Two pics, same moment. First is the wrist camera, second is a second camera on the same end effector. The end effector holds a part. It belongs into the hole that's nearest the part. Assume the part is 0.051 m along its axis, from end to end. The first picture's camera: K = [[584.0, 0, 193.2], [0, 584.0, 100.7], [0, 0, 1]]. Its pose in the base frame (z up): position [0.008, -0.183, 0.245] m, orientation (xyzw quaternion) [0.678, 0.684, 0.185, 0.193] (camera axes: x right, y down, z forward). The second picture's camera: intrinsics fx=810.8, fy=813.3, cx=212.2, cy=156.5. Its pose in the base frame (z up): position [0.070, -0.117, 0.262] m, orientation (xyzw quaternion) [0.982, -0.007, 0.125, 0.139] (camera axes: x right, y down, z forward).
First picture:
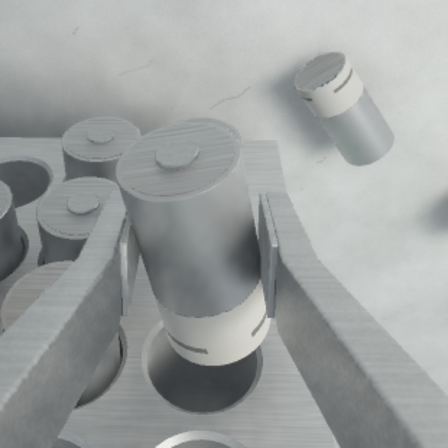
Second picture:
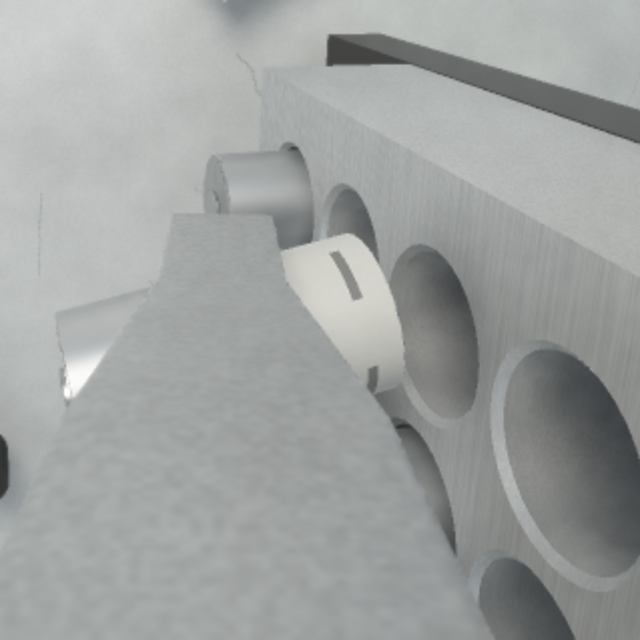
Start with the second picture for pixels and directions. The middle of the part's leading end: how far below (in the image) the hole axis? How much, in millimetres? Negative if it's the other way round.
-5.2
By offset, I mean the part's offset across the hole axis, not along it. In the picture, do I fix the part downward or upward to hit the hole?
Fix it downward in the picture.
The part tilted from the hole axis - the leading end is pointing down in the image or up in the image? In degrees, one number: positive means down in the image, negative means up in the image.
-9.4
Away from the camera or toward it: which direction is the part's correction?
Toward the camera.
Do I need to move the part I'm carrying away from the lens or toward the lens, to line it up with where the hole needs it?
I need to move it toward the lens.
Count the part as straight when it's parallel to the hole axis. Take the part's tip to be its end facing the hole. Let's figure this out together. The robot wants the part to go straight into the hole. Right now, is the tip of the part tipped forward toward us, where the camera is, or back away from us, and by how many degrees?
Forward toward us, 5.3 degrees.
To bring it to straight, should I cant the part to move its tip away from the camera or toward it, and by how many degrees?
Tip away from the camera, 5.3°
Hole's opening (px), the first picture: [202, 355]
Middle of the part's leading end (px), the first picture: [218, 318]
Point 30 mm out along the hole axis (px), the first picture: [203, 270]
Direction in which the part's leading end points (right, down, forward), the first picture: [0.19, 0.84, 0.51]
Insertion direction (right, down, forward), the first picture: [0.00, 0.86, 0.52]
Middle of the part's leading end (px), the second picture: [369, 308]
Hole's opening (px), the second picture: [428, 334]
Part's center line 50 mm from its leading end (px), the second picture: [73, 394]
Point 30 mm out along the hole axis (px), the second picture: [255, 354]
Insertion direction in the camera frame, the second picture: [0.97, -0.05, 0.24]
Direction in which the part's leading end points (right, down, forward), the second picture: [0.95, -0.23, 0.19]
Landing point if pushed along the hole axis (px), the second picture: [419, 303]
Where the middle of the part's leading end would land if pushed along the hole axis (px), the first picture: [217, 342]
